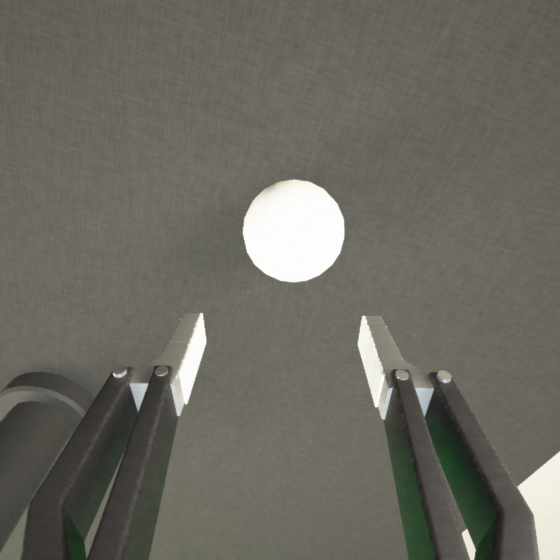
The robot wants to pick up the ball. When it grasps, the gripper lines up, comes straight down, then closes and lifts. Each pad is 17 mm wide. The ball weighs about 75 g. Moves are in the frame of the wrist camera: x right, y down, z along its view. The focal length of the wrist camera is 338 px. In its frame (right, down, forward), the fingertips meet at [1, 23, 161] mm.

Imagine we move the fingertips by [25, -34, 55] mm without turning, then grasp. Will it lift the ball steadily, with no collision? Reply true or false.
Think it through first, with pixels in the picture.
Open fingertips: [262, 261] and [378, 263]
Their height above the table: 35 mm
Way in: a finger hits the ball at [260, 262].
Answer: false

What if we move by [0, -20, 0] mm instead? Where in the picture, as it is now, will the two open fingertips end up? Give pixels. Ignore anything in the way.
[204, 285] and [360, 287]

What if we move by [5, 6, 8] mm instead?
[217, 338] and [366, 340]

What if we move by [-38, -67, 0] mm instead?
[124, 187] and [279, 189]

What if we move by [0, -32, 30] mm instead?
[216, 264] and [347, 265]

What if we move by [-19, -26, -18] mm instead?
[150, 273] and [326, 275]

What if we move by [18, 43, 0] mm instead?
[242, 419] and [398, 421]

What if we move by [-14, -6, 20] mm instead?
[187, 310] and [325, 312]

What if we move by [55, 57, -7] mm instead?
[322, 454] and [485, 457]
